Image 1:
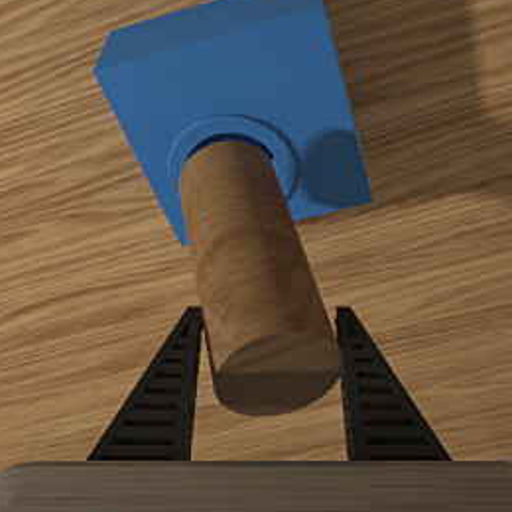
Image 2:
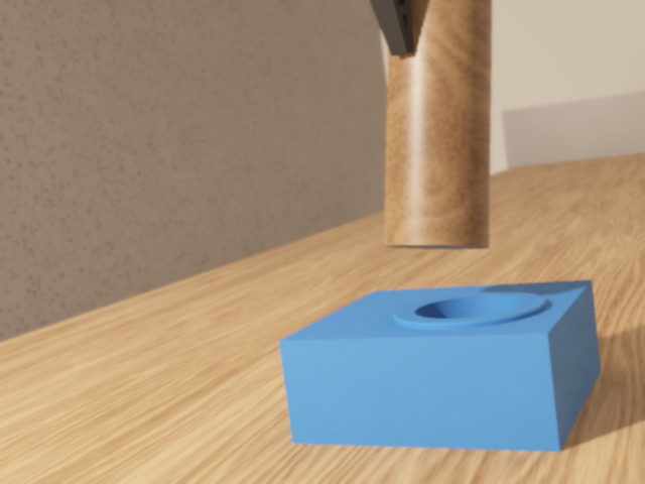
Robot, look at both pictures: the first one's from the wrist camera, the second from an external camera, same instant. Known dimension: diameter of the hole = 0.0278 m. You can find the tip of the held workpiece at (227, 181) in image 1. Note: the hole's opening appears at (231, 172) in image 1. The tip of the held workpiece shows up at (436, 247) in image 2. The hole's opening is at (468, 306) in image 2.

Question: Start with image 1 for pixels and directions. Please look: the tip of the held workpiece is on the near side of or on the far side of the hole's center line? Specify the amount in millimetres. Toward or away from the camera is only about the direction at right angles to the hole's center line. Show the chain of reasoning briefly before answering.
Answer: Image 1: tip at (227, 181), hole at (231, 172)
Image 2: tip at (436, 247), hole at (468, 306)
Let g be the gap along the axis, d the offset away from image 1's camera, and s the offset to the right in image 1
s ≈ -0.9 mm
In image 1 it looks 2.6 mm out along the axis: 0.58 g + 0.82 d = 2.6
In image 2 it looks 16.0 mm out along the axis: 0.98 g - 0.12 d + 0.14 s = 16.0
Solving: g = 15.5 mm, d = -7.8 mm
Answer: Near side, 7.8 mm
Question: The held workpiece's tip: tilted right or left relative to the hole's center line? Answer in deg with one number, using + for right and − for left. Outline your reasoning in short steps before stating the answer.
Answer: Tip at (227, 181)
50 mm back along its center line: (263, 315)
If it were straight, that would be at (216, 316)
The difference has a component of 46.4 px right
At about 4.56 px/mm, that's 46.4 / 4.56 = 10.2 mm
Its rear end leans asin(10.2 / 50) = 12° that way, so its tip points left
Answer: -12
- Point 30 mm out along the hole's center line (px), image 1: (226, 237)
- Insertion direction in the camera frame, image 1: [0.00, -0.63, 0.78]
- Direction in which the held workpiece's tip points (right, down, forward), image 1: [-0.20, -0.63, 0.75]
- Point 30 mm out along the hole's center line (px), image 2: (455, 189)
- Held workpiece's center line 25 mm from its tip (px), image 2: (437, 150)
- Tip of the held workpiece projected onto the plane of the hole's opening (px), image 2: (443, 305)
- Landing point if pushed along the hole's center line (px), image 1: (229, 150)
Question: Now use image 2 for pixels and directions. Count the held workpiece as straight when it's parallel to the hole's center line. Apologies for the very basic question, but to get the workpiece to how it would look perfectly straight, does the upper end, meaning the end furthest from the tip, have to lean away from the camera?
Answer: No
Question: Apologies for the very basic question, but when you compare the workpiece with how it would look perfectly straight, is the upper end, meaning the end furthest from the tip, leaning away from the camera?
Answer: Yes
